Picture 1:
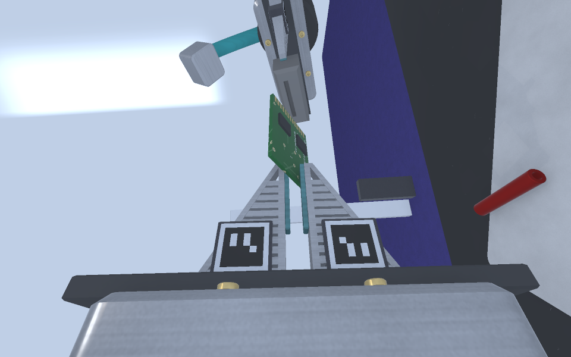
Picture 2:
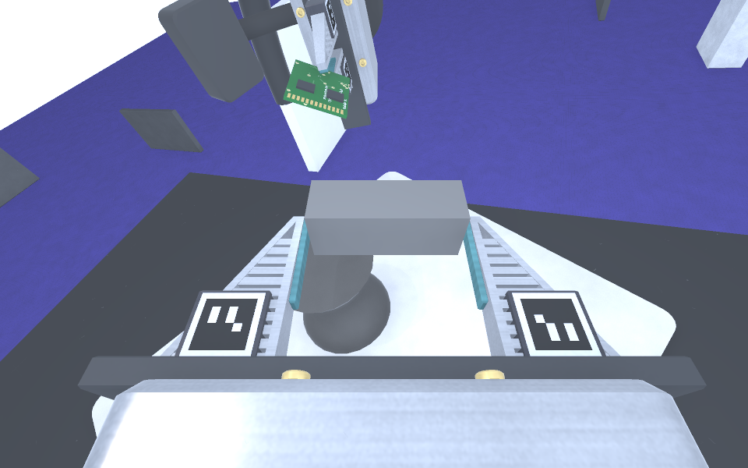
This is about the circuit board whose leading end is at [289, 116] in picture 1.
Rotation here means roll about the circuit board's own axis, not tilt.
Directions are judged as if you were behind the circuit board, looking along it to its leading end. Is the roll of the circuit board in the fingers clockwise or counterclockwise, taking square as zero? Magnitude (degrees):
32° counterclockwise
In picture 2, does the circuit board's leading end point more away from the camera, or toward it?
toward
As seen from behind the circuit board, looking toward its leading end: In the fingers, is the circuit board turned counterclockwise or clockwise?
counterclockwise
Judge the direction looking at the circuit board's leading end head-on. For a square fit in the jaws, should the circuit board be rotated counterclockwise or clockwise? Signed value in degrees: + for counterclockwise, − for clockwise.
32
